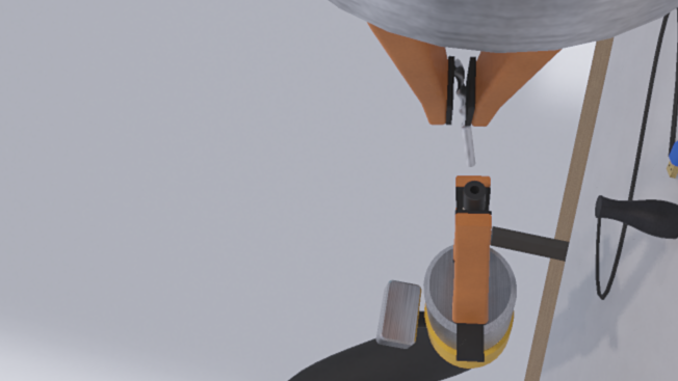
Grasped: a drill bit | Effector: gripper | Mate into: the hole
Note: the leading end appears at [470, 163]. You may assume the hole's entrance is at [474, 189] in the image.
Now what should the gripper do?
Swing the drill bit's tail end 5° to the right, pivoting on its leading end. Shift the drill bit 2 mm to the right and 2 mm further from the camera. Then guide it straight in.
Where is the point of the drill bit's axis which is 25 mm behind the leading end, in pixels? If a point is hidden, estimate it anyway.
[466, 131]
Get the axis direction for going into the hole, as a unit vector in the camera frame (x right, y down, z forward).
[0.06, 0.62, 0.78]
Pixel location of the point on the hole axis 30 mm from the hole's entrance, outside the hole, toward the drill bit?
[476, 157]
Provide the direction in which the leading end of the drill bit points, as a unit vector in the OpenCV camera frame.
[0.15, 0.63, 0.77]
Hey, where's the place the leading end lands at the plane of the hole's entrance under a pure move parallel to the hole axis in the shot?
[470, 193]
